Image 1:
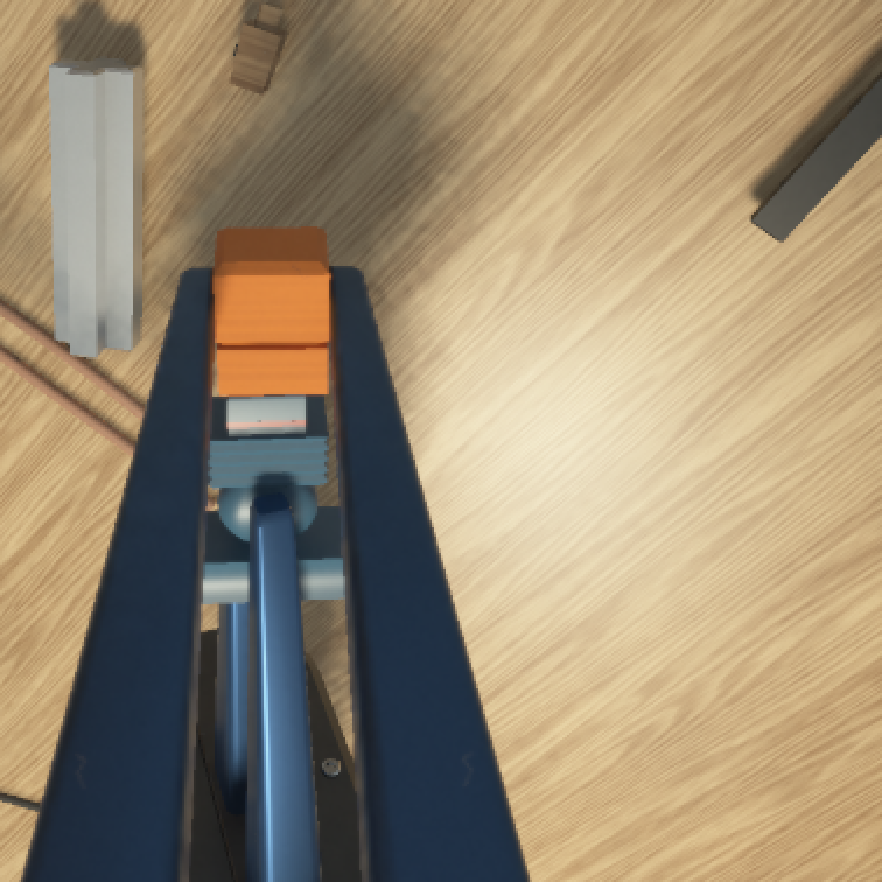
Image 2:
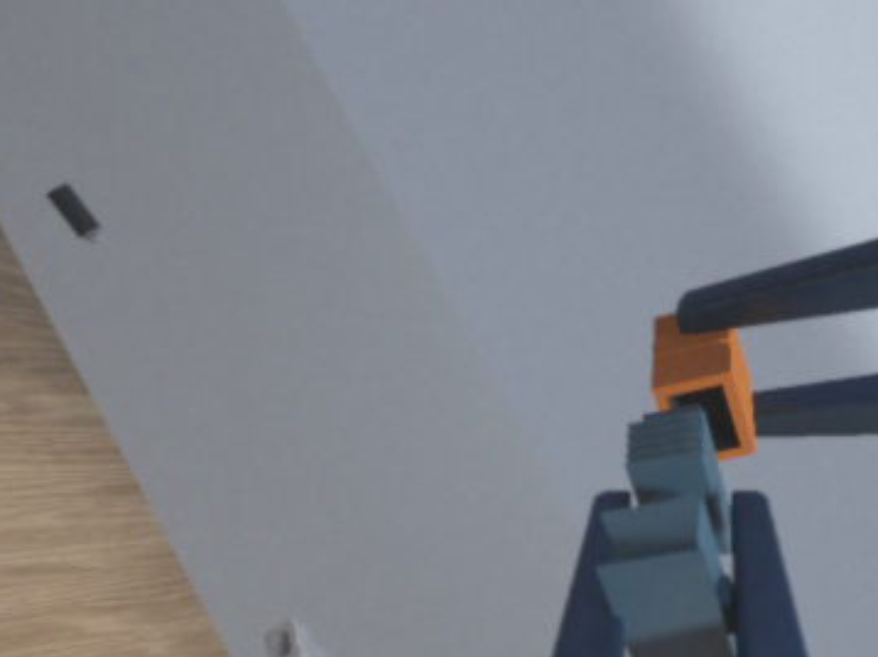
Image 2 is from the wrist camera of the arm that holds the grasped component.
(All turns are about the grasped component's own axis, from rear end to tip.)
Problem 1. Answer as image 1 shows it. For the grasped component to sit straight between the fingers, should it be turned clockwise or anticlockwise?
Anticlockwise

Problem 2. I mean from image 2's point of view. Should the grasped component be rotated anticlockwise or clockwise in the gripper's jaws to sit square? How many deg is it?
13° clockwise

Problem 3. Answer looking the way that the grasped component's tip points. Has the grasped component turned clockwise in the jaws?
No
